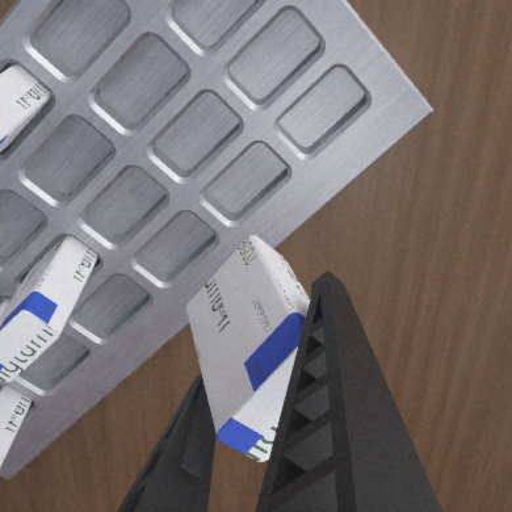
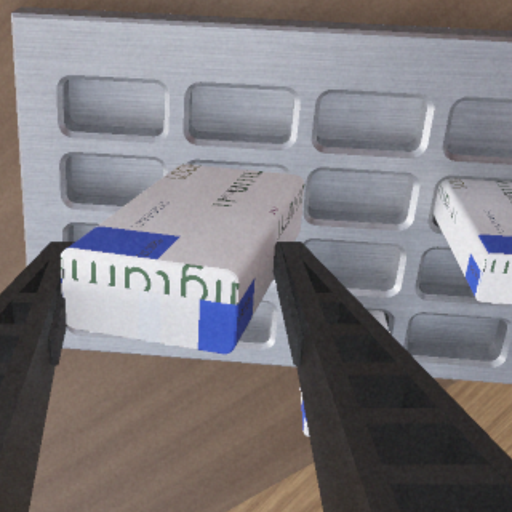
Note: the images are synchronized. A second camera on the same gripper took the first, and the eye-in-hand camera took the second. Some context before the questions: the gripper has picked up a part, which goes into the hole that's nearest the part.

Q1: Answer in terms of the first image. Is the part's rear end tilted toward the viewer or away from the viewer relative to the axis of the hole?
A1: Toward
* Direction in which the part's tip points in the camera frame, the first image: [-0.34, -0.45, 0.83]
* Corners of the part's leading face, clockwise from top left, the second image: [176, 162], [305, 175], [300, 237], [175, 222]
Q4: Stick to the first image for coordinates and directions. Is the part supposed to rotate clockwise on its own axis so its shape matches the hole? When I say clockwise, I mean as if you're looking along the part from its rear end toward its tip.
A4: Yes
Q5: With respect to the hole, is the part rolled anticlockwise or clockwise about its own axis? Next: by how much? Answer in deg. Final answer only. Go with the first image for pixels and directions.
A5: Anticlockwise, 1.7°
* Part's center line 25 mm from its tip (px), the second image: [203, 238]
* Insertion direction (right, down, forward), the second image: [0.09, -0.45, 0.89]
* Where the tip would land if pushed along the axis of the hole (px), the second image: [243, 113]
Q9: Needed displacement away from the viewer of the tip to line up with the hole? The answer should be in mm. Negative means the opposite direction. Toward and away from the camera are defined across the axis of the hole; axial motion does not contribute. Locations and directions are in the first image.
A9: -1
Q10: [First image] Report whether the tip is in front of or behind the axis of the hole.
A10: Behind
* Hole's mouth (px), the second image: [240, 116]
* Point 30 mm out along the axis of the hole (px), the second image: [238, 151]
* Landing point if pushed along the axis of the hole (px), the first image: [246, 188]
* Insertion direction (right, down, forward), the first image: [-0.12, -0.55, 0.83]
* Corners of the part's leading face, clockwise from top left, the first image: [252, 232], [288, 261], [222, 334], [183, 308]
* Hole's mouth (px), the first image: [245, 185]
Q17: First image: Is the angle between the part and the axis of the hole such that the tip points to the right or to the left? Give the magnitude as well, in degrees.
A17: Left, 11.9°
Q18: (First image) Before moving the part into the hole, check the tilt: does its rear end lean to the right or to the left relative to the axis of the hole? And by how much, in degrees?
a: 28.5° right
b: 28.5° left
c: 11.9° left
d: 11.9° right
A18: d
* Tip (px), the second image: [237, 199]
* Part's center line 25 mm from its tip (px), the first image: [255, 330]
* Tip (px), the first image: [236, 284]
